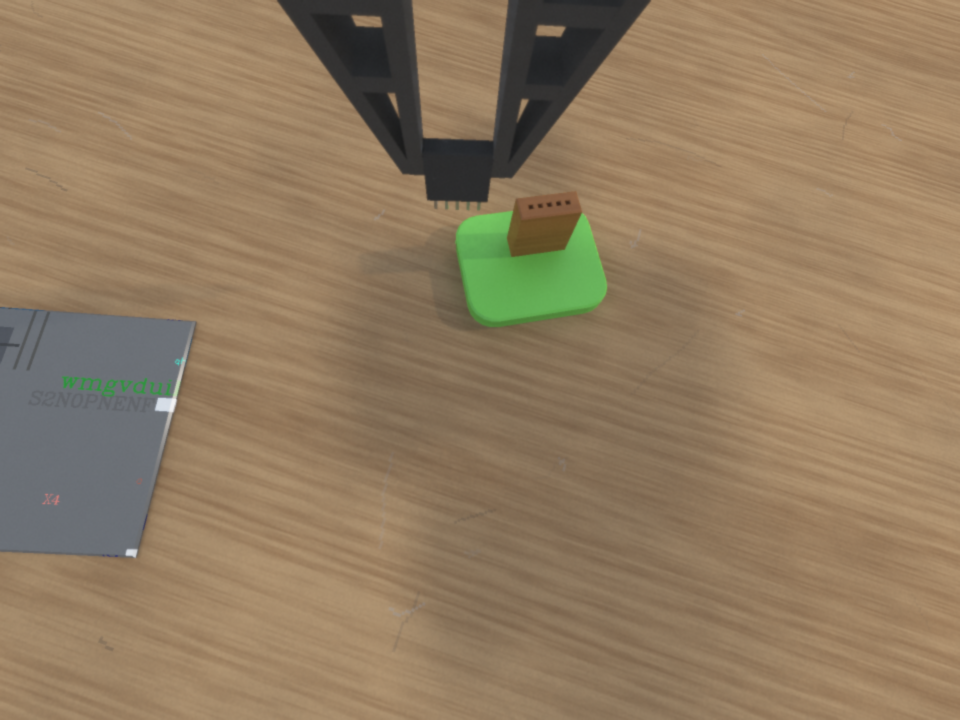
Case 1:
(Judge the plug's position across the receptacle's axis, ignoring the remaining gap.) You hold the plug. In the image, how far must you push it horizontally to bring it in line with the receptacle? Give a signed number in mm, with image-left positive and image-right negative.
-23 mm
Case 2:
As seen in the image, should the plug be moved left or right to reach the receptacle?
Right
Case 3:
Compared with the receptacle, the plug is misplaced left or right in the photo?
Left
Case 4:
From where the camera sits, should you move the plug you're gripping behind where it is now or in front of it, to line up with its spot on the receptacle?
Behind
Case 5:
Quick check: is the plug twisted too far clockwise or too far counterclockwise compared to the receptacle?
clockwise
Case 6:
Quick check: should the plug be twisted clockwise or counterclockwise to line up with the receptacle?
counterclockwise
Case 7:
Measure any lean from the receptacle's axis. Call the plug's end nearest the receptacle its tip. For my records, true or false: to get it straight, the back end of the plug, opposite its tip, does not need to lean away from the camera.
False
